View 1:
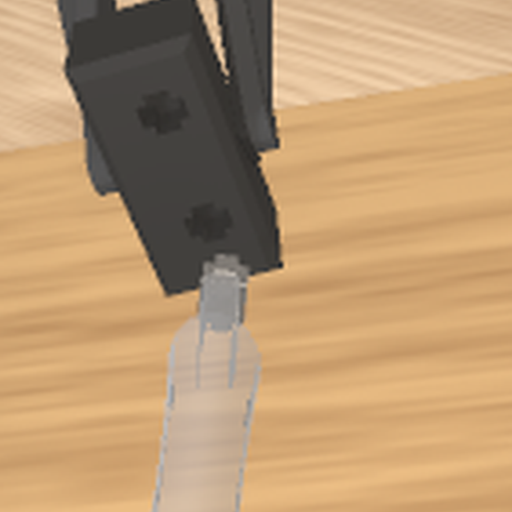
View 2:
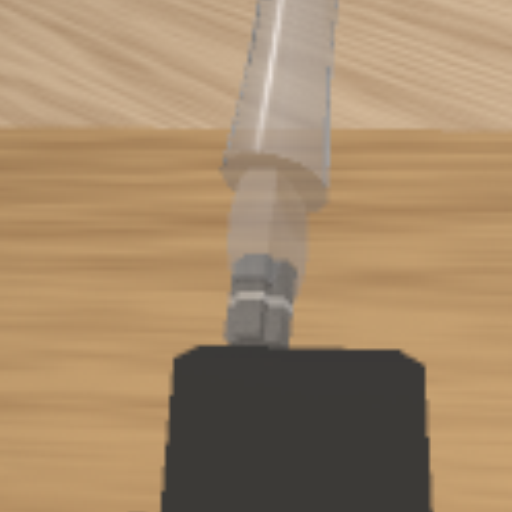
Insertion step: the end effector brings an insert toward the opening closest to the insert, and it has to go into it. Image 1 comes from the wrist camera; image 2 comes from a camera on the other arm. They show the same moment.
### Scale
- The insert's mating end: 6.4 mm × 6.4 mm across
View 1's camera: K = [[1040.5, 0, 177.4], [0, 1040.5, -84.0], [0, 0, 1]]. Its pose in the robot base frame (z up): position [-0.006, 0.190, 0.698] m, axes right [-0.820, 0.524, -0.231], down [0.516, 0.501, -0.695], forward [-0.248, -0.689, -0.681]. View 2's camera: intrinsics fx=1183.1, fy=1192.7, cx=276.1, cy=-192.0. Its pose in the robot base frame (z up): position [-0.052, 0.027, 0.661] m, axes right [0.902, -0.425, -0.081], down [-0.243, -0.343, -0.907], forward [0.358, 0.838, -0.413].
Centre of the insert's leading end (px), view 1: (226, 272)
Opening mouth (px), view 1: (208, 223)
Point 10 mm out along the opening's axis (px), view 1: (209, 268)
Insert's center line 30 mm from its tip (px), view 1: (204, 440)
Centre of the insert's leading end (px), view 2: (256, 345)
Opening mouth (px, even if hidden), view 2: (277, 467)
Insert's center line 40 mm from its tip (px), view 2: (295, 20)
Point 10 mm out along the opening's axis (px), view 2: (280, 363)
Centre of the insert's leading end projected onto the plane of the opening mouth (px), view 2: (251, 465)
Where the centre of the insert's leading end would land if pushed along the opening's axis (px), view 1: (224, 218)
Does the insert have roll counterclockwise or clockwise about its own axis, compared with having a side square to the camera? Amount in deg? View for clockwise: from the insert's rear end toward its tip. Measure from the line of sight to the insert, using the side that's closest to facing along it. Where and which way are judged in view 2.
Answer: Unclear from this view: probably between 46 degrees clockwise and 13 degrees clockwise. I'd look again from closer, or from another side.
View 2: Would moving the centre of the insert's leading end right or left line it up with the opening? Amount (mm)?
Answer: Right, 2.6 mm
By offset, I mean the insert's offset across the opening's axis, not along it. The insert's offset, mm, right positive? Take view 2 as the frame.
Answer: -2.6 mm
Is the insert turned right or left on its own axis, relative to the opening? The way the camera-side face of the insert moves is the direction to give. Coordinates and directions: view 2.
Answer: Left
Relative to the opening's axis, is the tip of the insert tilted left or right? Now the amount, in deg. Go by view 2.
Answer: Left, 5 degrees
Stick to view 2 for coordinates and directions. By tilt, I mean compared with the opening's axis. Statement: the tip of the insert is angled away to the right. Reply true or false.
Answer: false
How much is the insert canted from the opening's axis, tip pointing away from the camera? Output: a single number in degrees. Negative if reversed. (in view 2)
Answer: +5
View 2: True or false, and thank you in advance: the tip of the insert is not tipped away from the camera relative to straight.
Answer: False
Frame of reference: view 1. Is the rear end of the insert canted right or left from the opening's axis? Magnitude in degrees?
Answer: Left, 6 degrees
